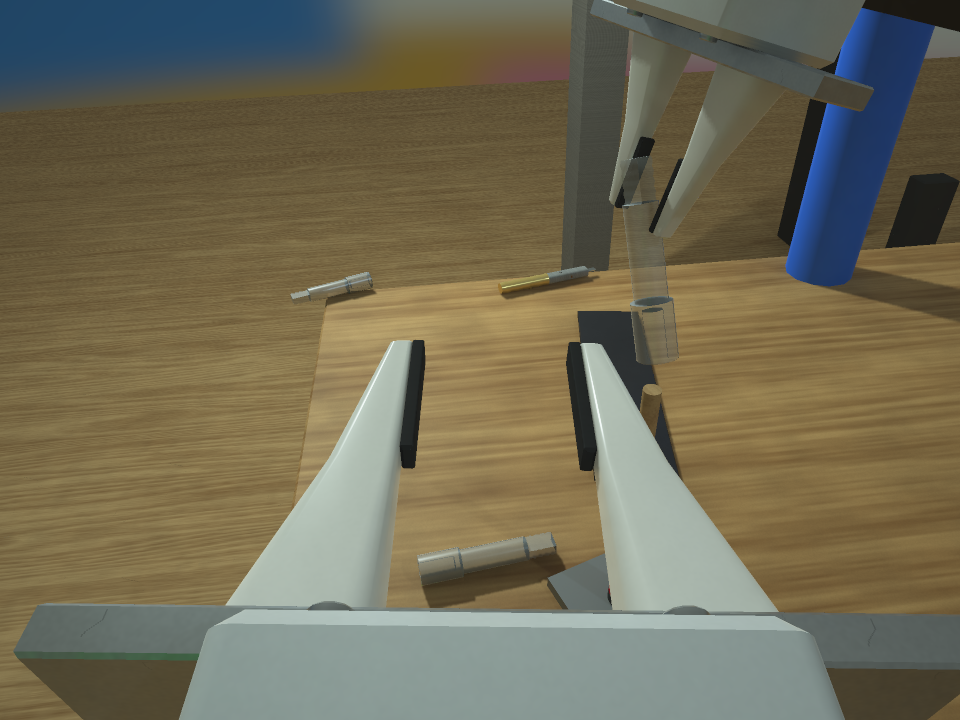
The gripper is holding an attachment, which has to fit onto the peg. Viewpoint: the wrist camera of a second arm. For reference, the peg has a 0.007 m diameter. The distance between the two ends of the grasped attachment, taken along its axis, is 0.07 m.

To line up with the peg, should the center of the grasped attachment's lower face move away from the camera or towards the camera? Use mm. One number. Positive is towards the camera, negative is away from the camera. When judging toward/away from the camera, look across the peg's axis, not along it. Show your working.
Lower end at [657, 358], peg at [652, 389]
Gap along the axis ≈ 12.4 mm
Pushed straight on, it lands at [653, 386]
Its miss has a component of 3.5 px away from the camera
Scale that way ≈ 1.59 px/mm
Offset = 3.5 / 1.59 = 2.2 mm
=> 2.2
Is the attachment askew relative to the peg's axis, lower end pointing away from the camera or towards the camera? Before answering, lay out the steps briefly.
If it were straight, the attachment would be seen about 56° from end-on
It's seen about 73° from end-on
Its upper end leans 73 - 56 = 17° away from the camera, so its lower end points towards the camera
=> Towards
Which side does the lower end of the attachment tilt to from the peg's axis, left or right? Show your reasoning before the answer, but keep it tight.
Lower end at [657, 358]
50 mm back along its center line: [642, 219]
If it were straight, that would be at [676, 229]
The difference has a component of 36.6 px left
At about 3.12 px/mm, that's 36.6 / 3.12 = 11.7 mm
Its upper end leans asin(11.7 / 50) = 14° that way, so its lower end points right
=> Right
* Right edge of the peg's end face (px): [662, 390]
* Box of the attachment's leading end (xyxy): [636, 352, 679, 365]
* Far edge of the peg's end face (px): [653, 384]
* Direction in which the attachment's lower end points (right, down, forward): [0.17, 0.95, 0.26]
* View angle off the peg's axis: 54 degrees
